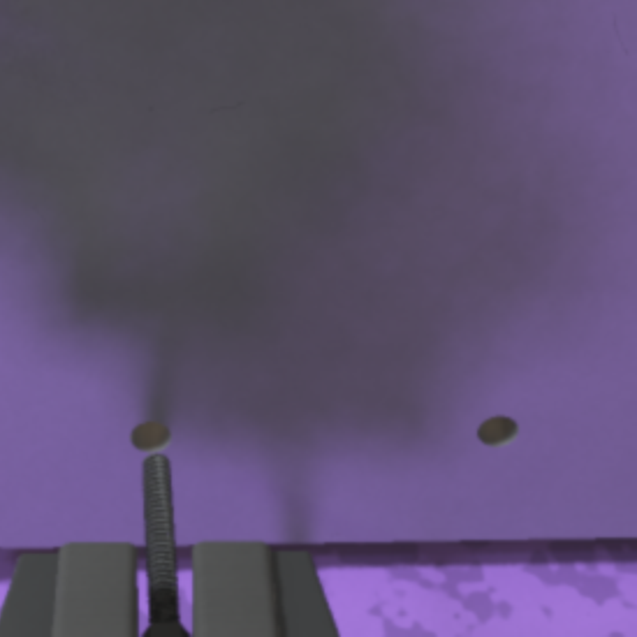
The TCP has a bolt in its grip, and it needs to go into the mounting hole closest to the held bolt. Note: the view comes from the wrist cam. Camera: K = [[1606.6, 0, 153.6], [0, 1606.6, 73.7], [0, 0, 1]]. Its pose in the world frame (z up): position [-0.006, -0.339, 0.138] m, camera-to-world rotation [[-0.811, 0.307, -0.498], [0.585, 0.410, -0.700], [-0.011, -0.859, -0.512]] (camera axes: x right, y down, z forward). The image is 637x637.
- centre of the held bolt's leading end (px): (156, 463)
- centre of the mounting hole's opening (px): (150, 437)
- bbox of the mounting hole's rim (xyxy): [130, 421, 171, 452]
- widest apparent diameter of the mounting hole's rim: 41 px
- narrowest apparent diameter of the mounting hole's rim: 30 px
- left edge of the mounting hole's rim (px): (130, 437)
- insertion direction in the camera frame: [-0.01, -0.51, 0.86]
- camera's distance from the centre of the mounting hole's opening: 17.1 cm
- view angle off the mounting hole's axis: 44 degrees
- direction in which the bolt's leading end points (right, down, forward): [-0.04, -0.49, 0.87]
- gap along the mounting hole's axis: 3.1 mm
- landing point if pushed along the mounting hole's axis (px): (155, 442)

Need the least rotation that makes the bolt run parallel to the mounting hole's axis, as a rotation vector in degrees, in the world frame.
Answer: [-1, 1, -1]

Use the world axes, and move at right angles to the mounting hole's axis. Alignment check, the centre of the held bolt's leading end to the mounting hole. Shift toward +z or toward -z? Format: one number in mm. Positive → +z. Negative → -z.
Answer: 0.7

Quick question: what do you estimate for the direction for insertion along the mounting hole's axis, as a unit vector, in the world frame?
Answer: [-0.57, -0.82, 0.00]

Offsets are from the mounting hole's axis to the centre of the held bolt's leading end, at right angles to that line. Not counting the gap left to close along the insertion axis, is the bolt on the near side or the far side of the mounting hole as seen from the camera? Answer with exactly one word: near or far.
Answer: far

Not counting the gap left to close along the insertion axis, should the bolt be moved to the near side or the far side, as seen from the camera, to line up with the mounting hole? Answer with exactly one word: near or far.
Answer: near

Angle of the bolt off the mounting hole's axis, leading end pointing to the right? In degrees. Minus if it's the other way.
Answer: -1

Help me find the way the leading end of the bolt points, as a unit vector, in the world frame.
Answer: [-0.55, -0.83, -0.03]
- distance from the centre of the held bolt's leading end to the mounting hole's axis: 0.9 mm
